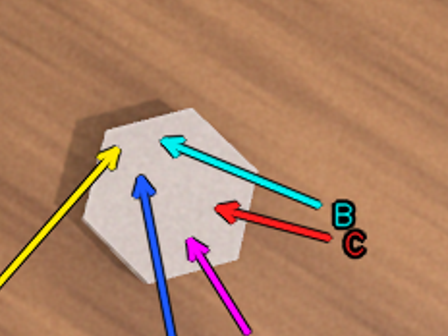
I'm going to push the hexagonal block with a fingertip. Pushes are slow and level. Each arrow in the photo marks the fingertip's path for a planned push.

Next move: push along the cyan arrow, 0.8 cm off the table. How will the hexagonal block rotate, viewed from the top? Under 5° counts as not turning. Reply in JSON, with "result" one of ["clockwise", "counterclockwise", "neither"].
{"result": "counterclockwise"}
